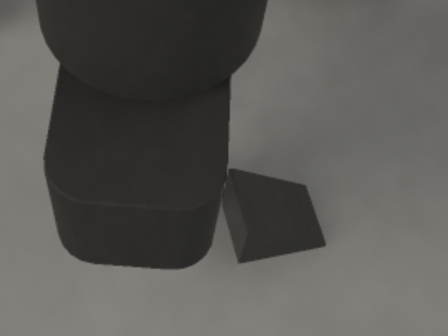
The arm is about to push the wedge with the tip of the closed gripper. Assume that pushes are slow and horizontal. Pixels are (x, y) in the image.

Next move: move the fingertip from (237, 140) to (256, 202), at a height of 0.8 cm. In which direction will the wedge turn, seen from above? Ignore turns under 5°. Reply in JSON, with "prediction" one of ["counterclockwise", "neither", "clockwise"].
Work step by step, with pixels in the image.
In the image, it goes mostly down.
The center of mass is at (264, 216). Projected to the push's height, it's at (262, 220).
The push's line passes through the center of mass.
Pushing down, through the center of mass, slides it with almost no turn.
Answer: {"prediction": "neither"}
